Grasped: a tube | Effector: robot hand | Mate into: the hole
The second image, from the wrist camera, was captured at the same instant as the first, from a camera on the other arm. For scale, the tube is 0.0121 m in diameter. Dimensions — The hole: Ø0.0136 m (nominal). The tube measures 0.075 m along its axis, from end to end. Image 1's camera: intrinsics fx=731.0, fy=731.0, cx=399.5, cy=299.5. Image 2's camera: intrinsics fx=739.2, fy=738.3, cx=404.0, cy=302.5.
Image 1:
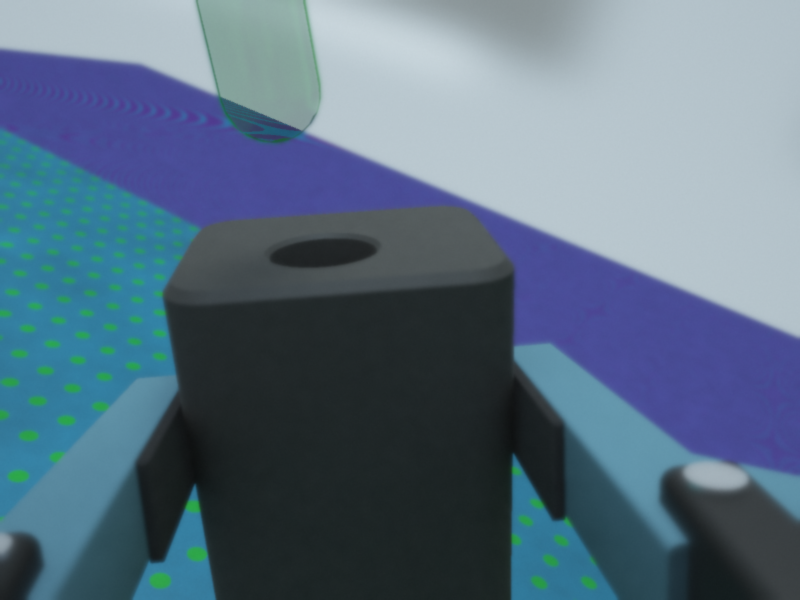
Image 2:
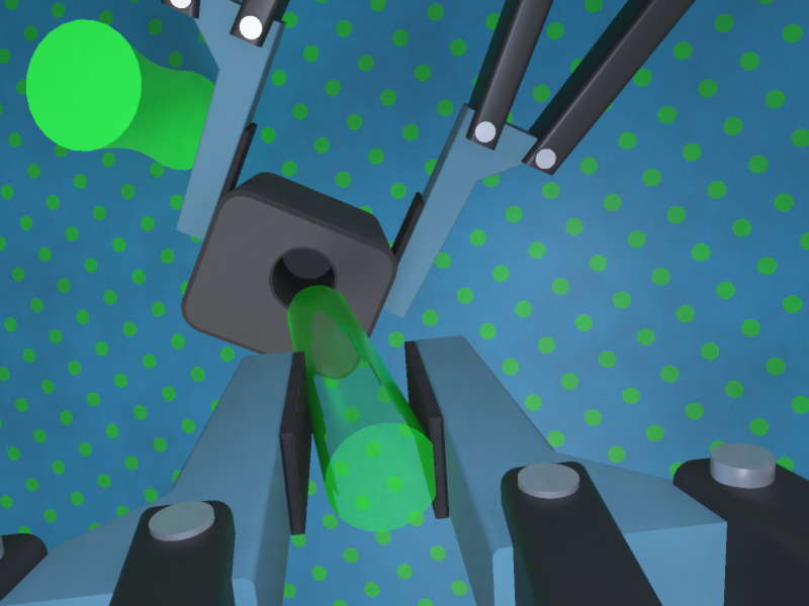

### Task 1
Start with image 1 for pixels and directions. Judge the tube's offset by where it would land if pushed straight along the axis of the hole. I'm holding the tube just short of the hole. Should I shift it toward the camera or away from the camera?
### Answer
I should shift it toward the camera.
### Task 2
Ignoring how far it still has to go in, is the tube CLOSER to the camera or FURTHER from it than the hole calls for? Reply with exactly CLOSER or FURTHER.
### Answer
FURTHER
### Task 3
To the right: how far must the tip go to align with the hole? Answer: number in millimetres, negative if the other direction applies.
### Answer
4
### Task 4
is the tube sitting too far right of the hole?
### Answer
no
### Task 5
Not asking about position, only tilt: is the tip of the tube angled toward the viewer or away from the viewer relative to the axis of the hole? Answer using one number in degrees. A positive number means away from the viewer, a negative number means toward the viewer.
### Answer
3.0
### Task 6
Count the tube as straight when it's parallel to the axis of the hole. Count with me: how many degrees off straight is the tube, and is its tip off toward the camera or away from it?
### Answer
3.0 degrees, away from the camera.
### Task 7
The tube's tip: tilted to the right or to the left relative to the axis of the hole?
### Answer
right
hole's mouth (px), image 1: x=323, y=249
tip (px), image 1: x=281, y=140
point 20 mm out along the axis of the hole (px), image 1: x=308, y=84
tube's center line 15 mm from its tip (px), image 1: x=253, y=9
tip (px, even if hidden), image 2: x=316, y=309
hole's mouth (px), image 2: x=303, y=280
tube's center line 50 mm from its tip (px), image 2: x=350, y=394
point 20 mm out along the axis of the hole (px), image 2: x=299, y=302
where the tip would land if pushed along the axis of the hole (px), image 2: x=317, y=294
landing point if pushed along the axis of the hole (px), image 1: x=292, y=247
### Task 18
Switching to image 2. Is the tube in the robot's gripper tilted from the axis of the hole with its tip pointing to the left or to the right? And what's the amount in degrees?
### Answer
left, 6.6°
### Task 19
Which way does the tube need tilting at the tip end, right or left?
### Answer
Right
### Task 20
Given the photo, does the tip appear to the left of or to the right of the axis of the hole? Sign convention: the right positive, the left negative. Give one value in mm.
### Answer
3
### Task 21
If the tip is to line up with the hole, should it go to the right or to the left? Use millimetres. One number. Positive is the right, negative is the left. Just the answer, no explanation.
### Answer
-3
